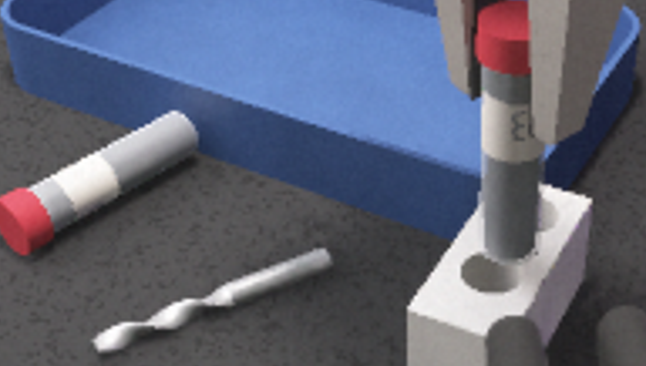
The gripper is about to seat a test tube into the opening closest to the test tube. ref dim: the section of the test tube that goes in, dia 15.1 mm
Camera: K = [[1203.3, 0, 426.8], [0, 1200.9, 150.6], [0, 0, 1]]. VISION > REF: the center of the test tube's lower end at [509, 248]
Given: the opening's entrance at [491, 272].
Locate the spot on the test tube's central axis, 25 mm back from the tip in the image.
[512, 168]

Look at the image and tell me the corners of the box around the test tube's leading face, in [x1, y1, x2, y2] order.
[482, 231, 536, 265]

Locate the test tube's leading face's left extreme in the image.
[482, 246]

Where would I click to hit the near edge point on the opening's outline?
[490, 294]

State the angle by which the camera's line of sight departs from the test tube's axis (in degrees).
49.9

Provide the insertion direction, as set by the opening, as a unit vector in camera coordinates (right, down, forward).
[-0.01, 0.80, 0.60]

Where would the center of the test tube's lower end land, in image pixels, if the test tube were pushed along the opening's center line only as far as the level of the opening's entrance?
[507, 272]

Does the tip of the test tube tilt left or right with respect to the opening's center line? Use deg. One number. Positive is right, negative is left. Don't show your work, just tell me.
+1.2

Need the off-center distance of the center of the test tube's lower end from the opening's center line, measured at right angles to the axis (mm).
4
